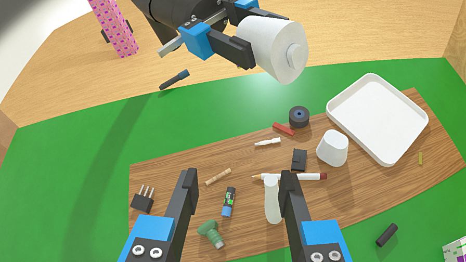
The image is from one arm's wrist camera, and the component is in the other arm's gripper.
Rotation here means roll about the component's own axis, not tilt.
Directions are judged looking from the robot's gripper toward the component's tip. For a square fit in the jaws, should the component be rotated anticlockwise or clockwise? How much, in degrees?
Anticlockwise, 11 degrees

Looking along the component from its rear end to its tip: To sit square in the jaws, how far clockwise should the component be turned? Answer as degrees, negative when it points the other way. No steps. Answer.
-11
